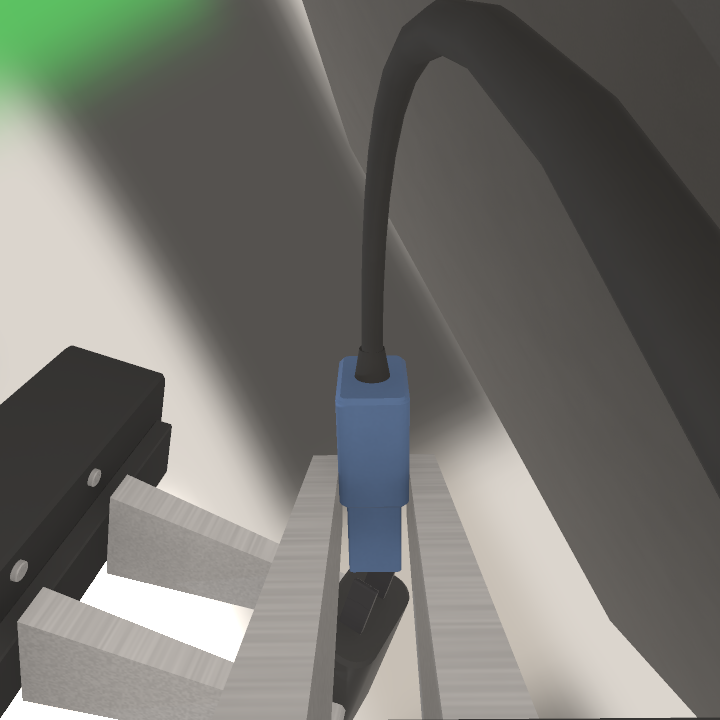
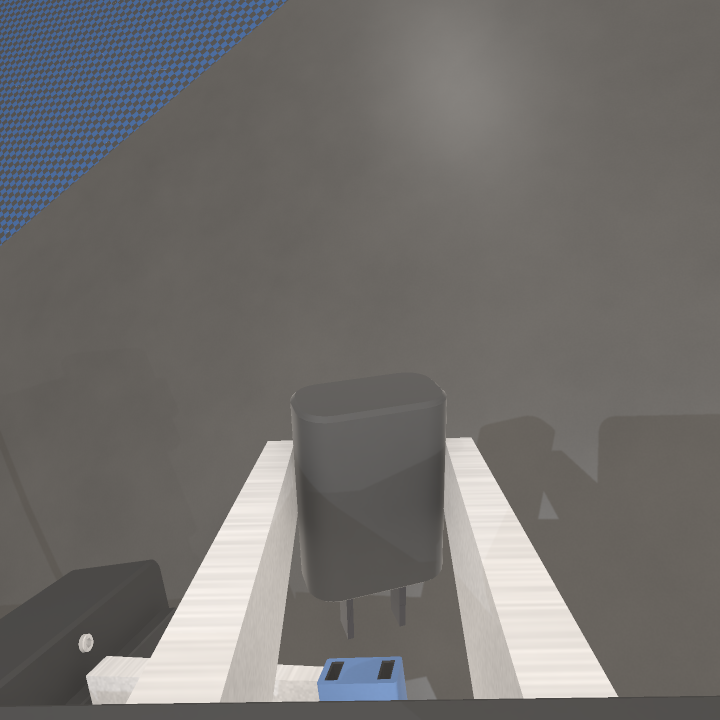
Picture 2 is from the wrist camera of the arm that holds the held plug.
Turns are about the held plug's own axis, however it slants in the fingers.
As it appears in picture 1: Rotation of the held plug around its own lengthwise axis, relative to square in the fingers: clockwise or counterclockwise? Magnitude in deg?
18° clockwise
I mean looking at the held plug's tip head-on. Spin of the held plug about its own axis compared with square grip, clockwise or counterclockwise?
Clockwise
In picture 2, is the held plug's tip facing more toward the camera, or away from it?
Away
